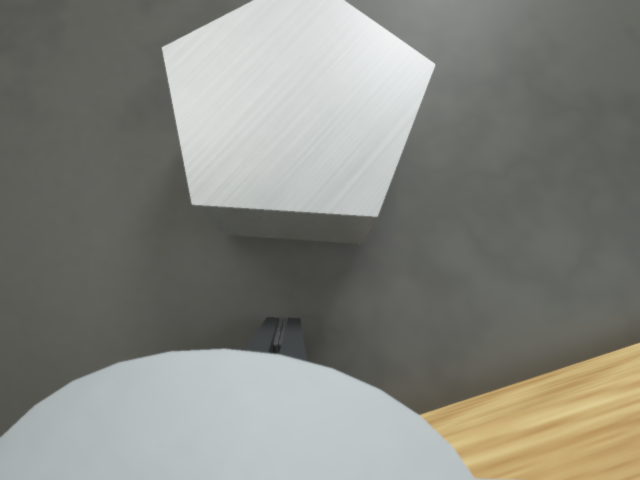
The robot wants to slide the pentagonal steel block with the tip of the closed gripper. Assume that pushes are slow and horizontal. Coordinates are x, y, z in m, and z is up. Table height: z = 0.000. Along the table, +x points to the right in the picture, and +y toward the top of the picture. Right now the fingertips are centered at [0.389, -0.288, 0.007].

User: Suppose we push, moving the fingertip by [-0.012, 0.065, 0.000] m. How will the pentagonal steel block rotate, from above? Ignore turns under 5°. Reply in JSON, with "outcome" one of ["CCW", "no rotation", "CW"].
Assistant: {"outcome": "CW"}

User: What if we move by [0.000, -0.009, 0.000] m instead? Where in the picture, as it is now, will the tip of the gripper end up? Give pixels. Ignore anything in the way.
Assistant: [283, 363]
